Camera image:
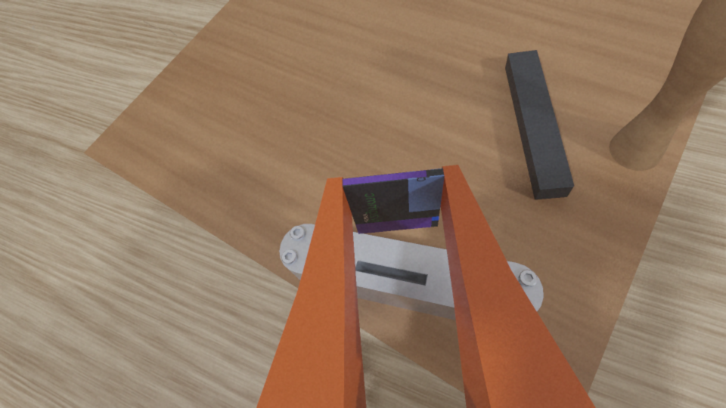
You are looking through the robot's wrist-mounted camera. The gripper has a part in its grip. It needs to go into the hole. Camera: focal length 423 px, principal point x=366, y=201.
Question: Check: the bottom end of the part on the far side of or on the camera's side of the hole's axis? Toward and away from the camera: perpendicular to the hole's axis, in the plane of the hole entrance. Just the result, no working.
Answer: far side
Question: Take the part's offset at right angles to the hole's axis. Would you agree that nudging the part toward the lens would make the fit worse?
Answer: No
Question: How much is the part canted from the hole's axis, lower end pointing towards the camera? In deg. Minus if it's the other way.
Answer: -1
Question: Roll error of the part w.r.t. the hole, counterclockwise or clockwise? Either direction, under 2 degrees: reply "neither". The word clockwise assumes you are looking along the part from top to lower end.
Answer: counterclockwise
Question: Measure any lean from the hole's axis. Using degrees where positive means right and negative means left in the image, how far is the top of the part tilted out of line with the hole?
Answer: 2°
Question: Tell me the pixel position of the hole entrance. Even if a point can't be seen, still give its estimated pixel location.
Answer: x=390, y=272
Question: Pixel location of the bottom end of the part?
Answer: x=397, y=227
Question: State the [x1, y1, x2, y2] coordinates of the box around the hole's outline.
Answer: [354, 260, 427, 285]
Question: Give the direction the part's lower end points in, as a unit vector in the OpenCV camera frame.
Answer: [0.10, 0.43, 0.90]
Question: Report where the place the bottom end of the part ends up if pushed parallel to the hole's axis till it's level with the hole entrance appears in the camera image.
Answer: x=403, y=256
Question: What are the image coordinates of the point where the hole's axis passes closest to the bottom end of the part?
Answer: x=381, y=246
